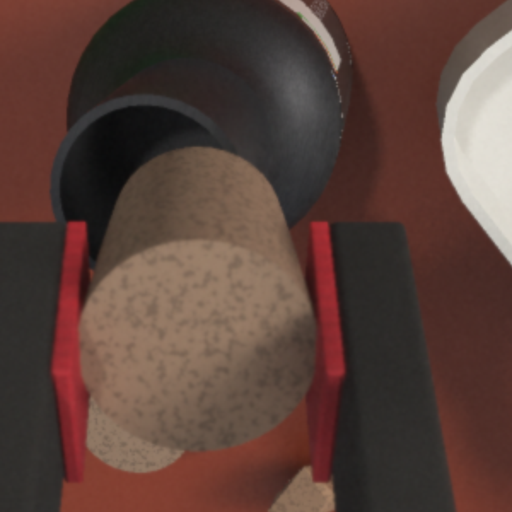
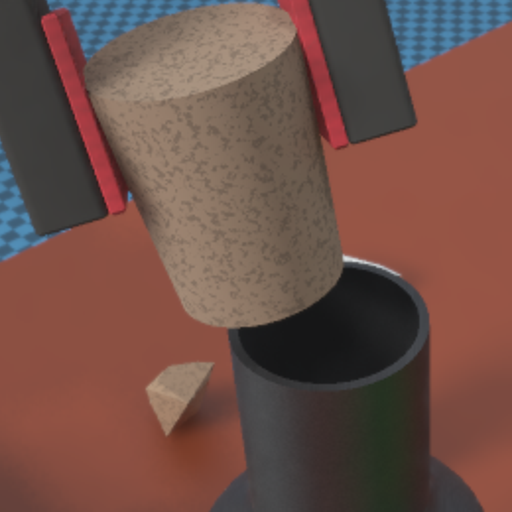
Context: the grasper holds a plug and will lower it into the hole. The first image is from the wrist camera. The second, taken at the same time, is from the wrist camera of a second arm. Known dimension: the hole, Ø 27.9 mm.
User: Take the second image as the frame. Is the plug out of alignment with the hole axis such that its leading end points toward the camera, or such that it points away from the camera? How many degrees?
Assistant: 6° toward
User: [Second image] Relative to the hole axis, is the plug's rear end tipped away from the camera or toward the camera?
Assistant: Away
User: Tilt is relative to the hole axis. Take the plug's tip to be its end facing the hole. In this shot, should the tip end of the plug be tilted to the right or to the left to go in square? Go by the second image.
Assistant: It should be tilted to the left.
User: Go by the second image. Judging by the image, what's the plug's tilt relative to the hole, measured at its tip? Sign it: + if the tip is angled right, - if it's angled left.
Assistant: 10°
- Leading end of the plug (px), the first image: [197, 227]
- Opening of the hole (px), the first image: [148, 195]
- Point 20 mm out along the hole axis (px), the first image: [120, 231]
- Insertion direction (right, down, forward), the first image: [0.15, -0.35, 0.93]
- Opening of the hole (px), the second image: [329, 322]
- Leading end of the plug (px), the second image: [262, 277]
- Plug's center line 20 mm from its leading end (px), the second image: [224, 159]
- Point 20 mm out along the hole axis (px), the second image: [321, 215]
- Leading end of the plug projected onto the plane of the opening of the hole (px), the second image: [267, 325]
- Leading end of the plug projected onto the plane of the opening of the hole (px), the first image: [207, 210]
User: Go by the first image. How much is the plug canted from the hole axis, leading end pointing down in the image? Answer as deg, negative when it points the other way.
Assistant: -8
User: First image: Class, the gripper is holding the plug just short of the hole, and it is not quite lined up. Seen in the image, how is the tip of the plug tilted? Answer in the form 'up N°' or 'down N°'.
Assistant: up 8°
